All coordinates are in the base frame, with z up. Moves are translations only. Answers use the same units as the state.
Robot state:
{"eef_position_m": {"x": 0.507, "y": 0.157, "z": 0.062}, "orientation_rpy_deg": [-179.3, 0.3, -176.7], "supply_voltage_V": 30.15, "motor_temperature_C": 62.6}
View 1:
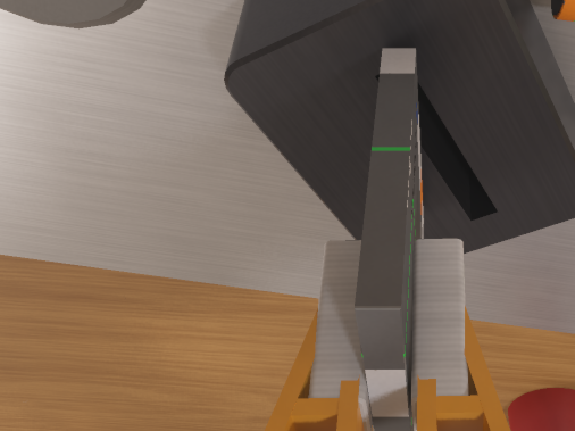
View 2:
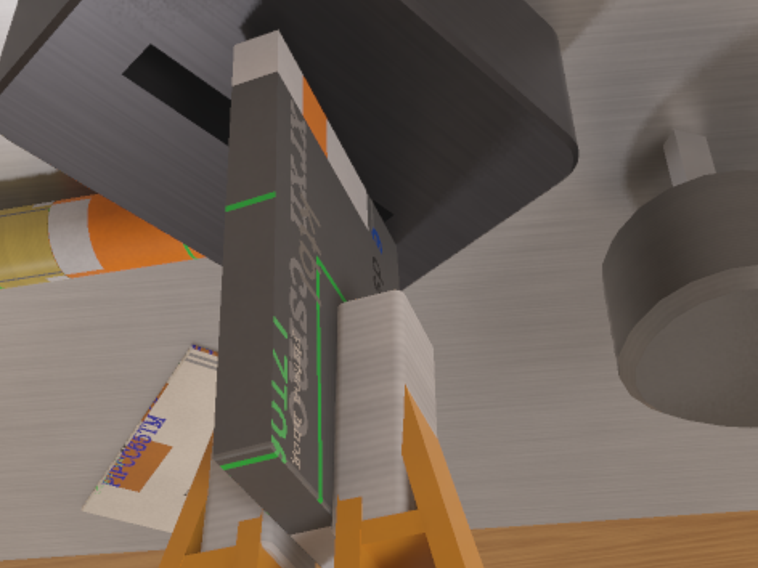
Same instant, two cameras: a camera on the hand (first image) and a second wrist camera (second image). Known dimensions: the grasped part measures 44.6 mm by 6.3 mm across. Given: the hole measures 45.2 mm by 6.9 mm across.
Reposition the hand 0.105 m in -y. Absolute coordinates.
{"x": 0.507, "y": 0.052, "z": 0.062}
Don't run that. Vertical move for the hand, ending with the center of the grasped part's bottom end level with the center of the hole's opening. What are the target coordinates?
{"x": 0.507, "y": 0.157, "z": 0.061}
